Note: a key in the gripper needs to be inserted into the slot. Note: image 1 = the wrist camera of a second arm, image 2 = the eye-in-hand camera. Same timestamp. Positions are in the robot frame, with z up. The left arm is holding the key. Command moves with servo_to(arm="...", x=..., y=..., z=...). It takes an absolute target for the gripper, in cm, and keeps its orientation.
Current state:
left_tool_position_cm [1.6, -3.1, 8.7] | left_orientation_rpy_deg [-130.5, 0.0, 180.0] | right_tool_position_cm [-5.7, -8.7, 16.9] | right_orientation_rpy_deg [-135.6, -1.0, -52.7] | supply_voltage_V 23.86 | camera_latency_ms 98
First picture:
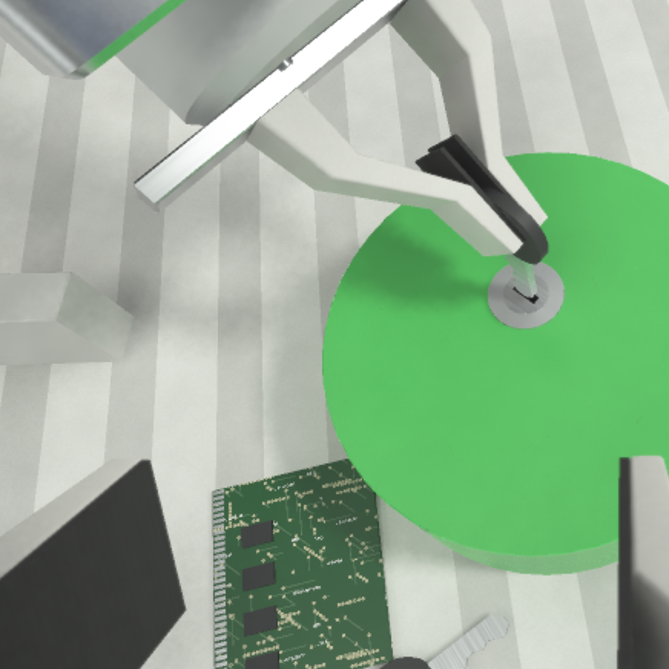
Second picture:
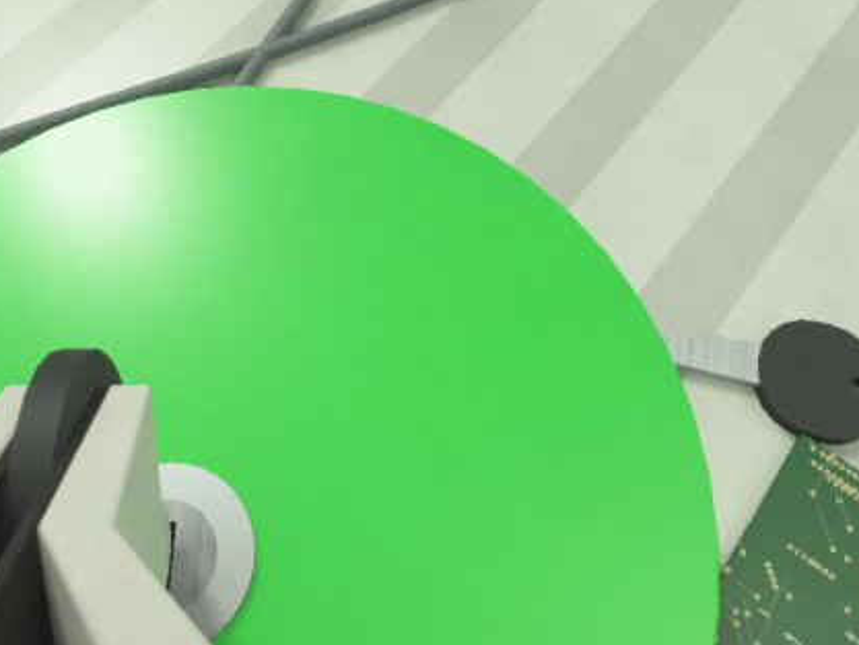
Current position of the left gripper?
[1.6, -3.1, 8.7]
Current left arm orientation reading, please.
[-130.5, 0.0, 180.0]
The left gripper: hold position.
servo_to(arm="left", x=1.6, y=-3.1, z=8.7)
